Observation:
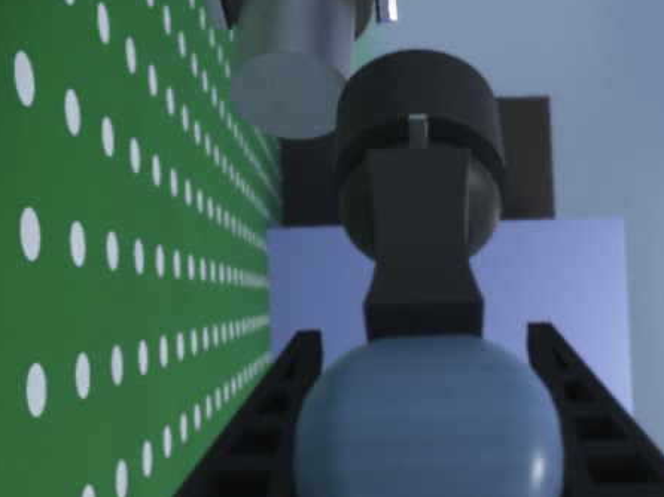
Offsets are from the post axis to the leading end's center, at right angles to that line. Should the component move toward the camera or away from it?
away
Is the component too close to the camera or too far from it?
Too close
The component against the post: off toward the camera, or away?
toward the camera
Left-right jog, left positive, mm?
23.1 mm
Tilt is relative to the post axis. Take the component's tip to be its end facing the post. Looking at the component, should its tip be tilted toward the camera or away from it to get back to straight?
toward
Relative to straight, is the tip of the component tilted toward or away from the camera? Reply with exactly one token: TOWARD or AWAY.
AWAY
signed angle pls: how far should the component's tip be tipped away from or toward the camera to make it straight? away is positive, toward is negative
-8.2°
